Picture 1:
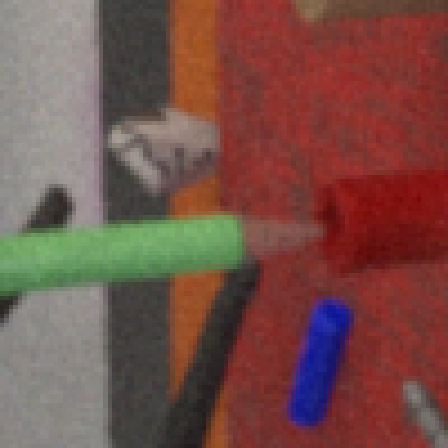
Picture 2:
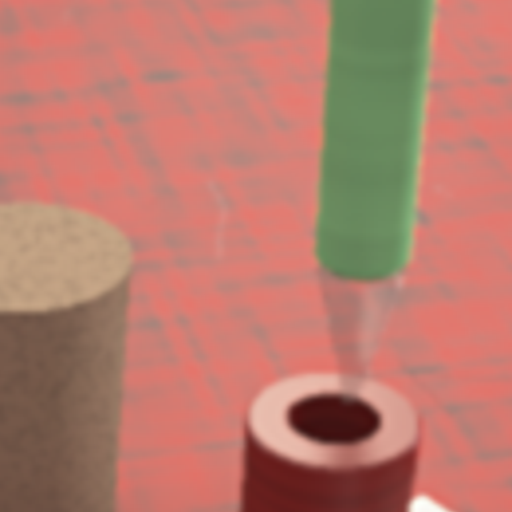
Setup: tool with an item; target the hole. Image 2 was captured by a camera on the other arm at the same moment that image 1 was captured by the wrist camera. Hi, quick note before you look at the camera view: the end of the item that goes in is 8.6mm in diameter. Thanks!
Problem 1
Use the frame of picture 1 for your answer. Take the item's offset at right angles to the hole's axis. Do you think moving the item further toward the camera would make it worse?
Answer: Yes
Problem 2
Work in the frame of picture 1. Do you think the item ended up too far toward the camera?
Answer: Yes
